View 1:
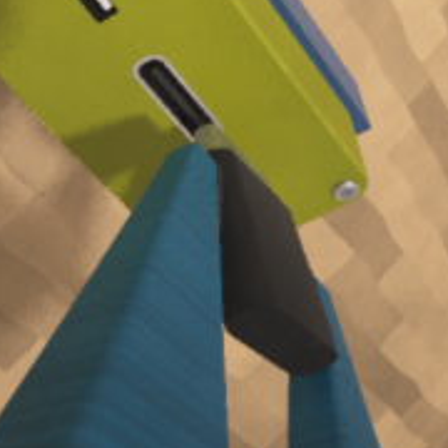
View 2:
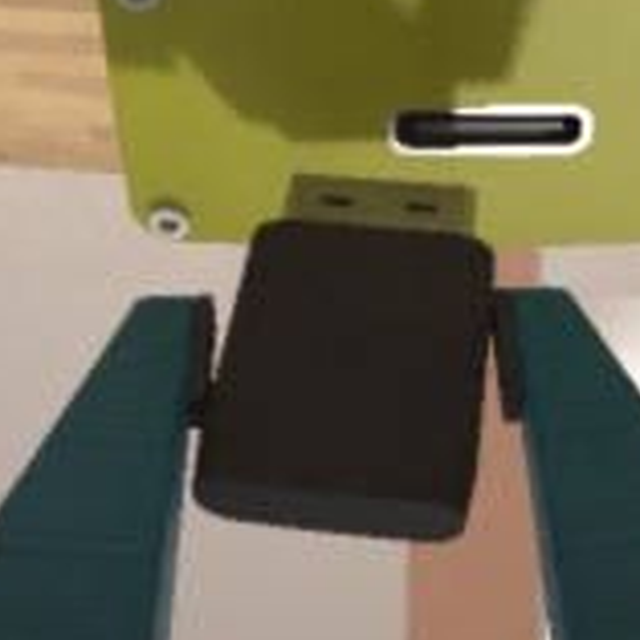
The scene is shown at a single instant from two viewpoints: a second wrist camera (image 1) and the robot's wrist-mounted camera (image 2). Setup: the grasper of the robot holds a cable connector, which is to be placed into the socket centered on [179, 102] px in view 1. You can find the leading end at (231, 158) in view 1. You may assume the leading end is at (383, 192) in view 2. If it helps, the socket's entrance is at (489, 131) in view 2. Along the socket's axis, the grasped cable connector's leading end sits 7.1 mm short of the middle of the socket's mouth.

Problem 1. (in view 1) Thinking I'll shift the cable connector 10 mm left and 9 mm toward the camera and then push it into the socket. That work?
Not yet. Swing the cable connector's tail end 7 degrees left and 2 degrees toward the camera, pivoting on its leading end. Then make that move, and slide it straight in.
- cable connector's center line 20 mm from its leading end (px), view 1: (253, 235)
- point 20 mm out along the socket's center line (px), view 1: (180, 172)
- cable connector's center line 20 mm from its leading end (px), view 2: (360, 326)
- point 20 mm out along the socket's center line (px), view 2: (498, 248)
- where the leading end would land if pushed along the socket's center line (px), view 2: (384, 152)
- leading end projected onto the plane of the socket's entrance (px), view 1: (229, 135)
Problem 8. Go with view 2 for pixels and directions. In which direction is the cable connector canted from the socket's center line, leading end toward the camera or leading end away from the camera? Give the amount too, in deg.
5 degrees toward
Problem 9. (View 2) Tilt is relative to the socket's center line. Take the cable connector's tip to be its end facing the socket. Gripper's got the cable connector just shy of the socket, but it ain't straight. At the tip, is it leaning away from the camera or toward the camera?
Toward
